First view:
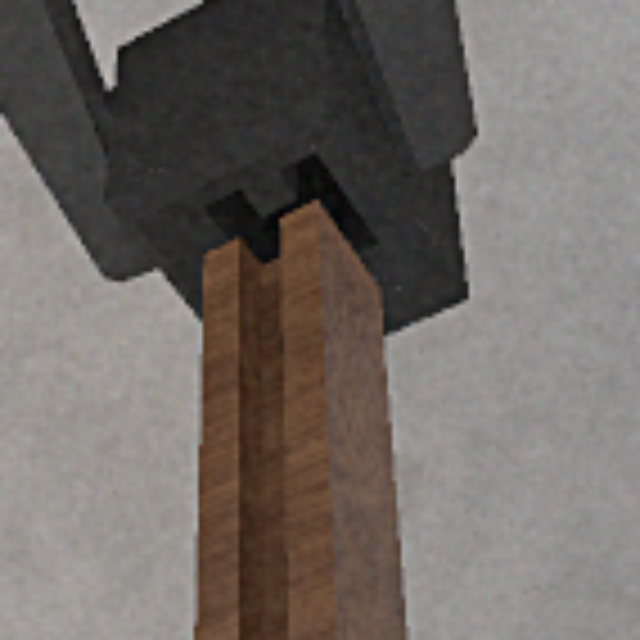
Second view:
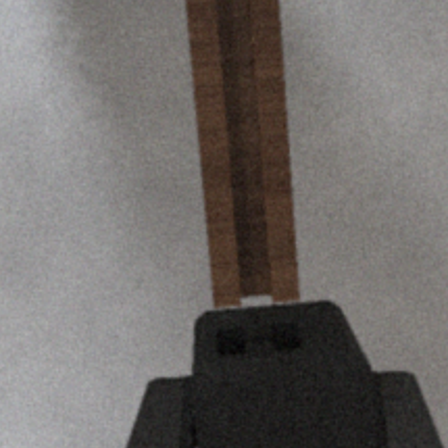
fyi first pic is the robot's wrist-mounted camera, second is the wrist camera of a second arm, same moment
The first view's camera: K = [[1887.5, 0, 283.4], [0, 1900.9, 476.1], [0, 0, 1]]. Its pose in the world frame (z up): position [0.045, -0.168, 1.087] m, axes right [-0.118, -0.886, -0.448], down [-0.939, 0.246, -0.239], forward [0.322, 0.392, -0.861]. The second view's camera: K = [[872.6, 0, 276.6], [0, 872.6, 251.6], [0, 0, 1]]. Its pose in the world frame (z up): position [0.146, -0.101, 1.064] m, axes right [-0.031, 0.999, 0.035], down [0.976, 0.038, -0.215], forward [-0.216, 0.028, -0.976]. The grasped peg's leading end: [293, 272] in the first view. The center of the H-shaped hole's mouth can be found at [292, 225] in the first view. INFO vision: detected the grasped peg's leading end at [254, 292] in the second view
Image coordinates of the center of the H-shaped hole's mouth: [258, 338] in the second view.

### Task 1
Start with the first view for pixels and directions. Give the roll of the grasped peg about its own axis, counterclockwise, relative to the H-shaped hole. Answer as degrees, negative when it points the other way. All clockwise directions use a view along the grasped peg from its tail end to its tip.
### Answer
0

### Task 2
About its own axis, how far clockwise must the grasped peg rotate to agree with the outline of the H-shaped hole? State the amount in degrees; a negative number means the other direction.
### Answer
0

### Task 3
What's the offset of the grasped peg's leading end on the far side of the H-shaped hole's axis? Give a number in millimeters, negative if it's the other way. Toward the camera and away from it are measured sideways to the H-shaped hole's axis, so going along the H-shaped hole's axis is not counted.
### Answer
0.0

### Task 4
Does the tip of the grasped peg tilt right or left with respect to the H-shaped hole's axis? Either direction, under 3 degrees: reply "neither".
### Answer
neither

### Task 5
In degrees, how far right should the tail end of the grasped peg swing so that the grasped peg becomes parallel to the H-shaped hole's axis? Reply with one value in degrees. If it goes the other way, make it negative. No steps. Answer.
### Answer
0

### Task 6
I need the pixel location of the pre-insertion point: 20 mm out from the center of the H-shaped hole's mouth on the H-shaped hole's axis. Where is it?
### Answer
[295, 358]

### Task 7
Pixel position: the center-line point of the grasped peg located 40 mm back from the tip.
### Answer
[301, 579]

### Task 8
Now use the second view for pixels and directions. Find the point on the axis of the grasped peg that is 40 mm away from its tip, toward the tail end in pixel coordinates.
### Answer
[232, 22]

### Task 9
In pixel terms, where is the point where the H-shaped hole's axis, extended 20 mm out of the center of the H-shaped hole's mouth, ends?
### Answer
[248, 211]

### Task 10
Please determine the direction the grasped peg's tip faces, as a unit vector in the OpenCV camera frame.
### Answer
[0.07, 0.97, 0.23]

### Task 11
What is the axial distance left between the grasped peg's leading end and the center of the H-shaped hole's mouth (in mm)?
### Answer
7.4 mm

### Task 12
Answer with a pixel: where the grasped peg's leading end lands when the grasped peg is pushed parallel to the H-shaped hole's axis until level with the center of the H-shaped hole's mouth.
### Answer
[258, 338]

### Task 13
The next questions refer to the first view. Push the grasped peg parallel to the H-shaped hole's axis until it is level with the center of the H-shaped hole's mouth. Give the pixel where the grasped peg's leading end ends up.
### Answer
[291, 225]
